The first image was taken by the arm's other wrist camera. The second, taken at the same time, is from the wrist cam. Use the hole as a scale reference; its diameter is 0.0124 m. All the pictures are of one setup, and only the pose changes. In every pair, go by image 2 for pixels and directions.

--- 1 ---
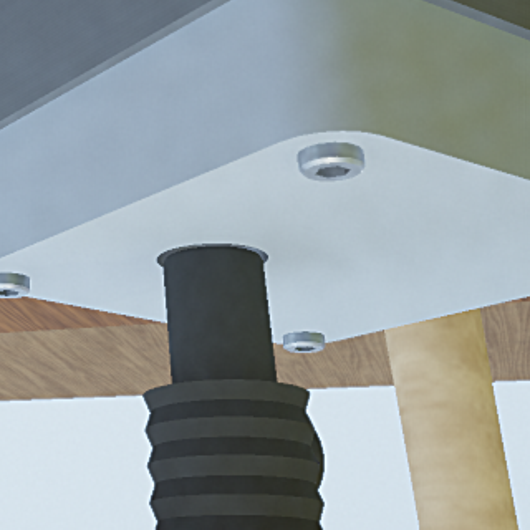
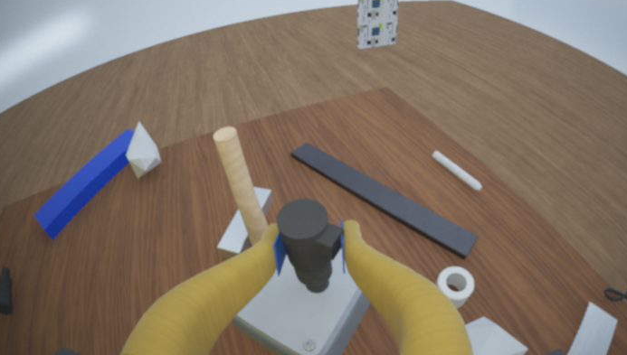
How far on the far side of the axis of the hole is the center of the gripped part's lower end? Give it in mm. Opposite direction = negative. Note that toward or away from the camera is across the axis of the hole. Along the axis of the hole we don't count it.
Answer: -0.6
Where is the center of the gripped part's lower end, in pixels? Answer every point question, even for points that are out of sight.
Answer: [317, 283]
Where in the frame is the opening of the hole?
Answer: [317, 282]
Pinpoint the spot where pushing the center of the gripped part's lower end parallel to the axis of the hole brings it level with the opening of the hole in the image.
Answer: [317, 283]

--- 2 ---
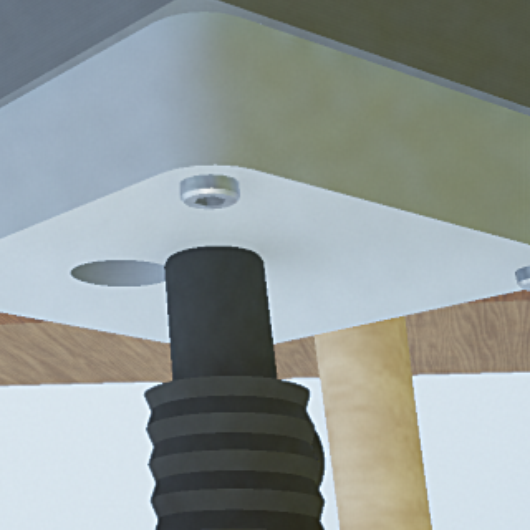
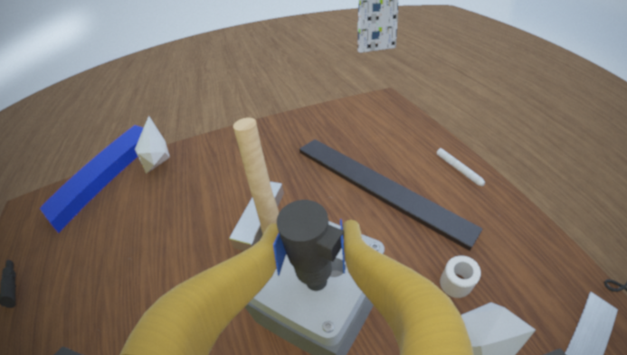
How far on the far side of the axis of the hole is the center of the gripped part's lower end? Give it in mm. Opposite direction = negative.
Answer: -7.8
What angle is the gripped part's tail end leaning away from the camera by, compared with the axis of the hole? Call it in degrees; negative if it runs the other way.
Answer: -3
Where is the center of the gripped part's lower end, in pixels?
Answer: [316, 281]
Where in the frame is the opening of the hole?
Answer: [334, 267]
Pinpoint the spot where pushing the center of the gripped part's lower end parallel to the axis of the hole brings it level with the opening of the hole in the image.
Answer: [316, 282]

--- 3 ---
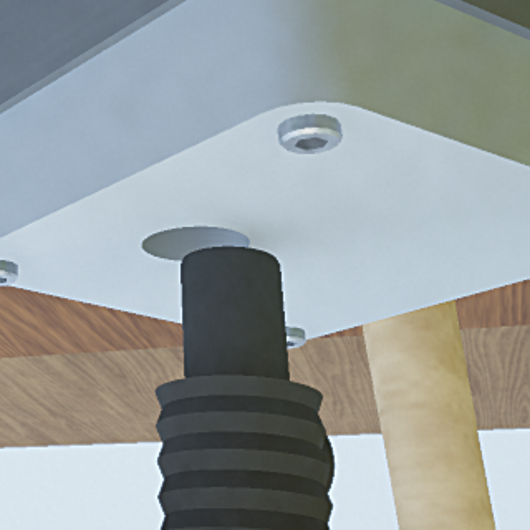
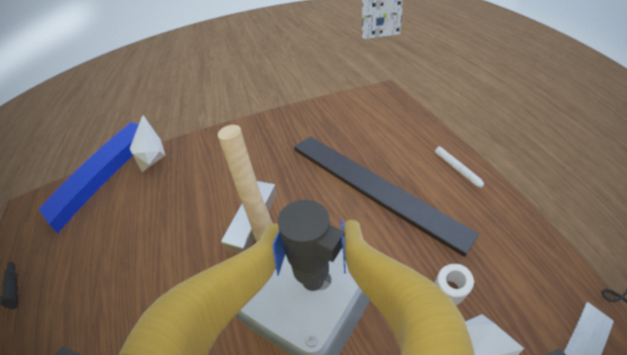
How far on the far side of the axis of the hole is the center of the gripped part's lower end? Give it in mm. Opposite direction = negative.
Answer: -1.6
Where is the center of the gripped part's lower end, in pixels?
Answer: [312, 281]
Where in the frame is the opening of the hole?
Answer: [319, 279]
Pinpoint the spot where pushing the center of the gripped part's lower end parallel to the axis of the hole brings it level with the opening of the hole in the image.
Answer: [313, 284]

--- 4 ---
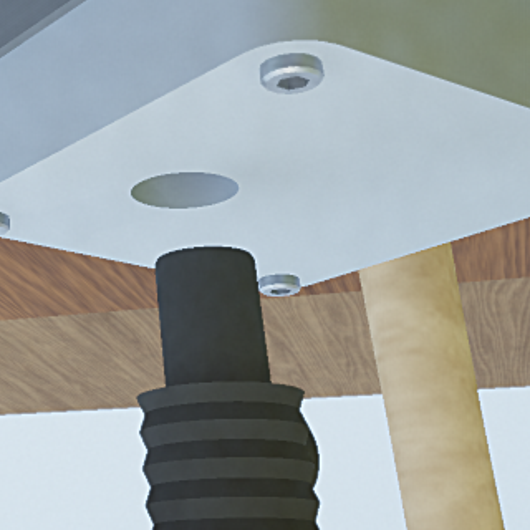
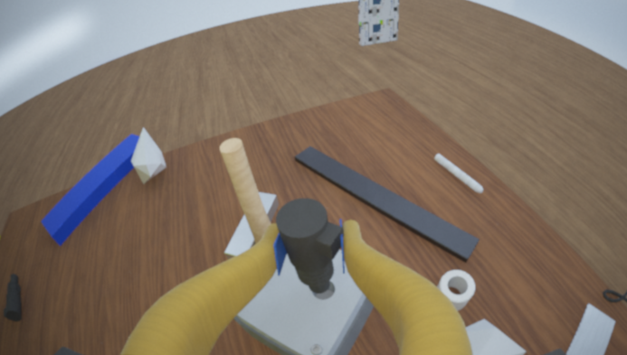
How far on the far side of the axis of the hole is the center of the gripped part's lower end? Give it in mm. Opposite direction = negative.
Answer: -0.7
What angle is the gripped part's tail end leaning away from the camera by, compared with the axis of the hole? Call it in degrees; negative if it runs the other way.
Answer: 2
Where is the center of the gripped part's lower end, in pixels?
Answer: [319, 284]
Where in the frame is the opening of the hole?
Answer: [323, 289]
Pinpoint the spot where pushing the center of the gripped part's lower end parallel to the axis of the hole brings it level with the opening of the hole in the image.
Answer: [321, 291]
